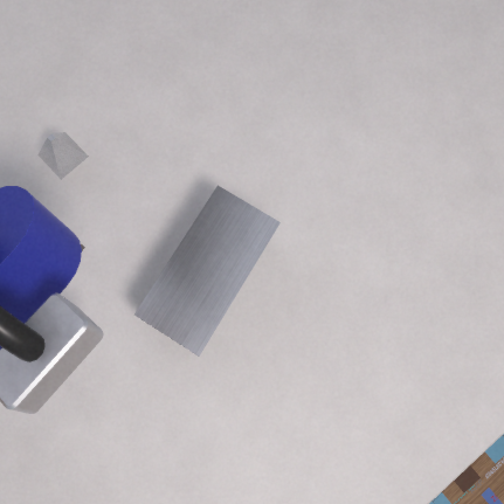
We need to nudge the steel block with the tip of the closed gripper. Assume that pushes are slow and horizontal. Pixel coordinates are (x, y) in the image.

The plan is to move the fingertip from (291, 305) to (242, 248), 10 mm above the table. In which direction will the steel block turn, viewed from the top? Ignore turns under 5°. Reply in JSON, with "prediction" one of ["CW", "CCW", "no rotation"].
{"prediction": "CCW"}
